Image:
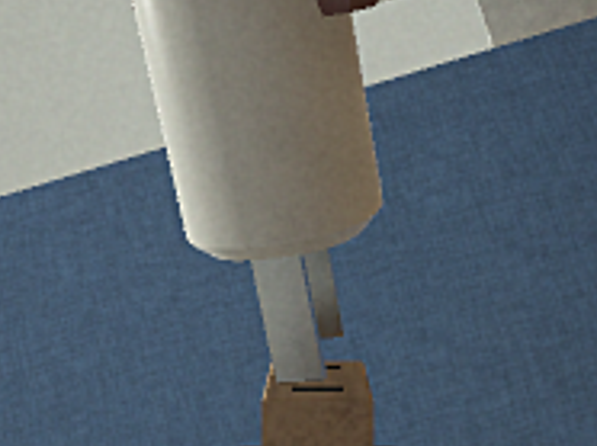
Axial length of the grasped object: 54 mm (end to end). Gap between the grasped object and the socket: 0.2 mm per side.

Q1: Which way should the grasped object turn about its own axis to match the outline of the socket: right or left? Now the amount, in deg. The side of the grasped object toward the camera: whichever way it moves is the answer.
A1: Right, 14°

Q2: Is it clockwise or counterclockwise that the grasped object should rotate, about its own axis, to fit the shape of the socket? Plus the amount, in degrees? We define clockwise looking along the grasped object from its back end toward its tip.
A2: Counterclockwise, 14°

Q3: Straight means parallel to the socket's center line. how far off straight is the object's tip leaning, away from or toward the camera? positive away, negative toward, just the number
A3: +13°

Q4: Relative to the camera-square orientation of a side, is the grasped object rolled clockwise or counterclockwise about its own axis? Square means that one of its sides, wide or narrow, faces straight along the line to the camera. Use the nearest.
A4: Clockwise

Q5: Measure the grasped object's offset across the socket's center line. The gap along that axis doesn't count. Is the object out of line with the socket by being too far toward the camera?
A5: Yes

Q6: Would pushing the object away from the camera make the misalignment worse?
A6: No

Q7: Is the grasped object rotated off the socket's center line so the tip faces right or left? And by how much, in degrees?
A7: Right, 10°

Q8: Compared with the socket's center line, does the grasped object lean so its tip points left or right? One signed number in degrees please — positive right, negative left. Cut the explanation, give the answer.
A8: 10

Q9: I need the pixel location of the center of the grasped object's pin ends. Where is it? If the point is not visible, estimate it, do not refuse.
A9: (313, 358)

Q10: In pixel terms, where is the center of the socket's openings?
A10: (317, 377)

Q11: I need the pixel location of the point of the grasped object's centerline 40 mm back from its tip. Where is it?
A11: (254, 62)

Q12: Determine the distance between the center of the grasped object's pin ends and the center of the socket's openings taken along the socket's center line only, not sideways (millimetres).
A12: 3 mm

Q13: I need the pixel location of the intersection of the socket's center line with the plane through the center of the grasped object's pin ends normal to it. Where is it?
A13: (317, 353)

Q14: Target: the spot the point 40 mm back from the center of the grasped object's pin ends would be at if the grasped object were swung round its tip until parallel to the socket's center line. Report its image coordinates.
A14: (313, 59)

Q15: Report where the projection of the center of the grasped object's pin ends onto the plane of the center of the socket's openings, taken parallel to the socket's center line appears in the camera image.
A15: (313, 382)
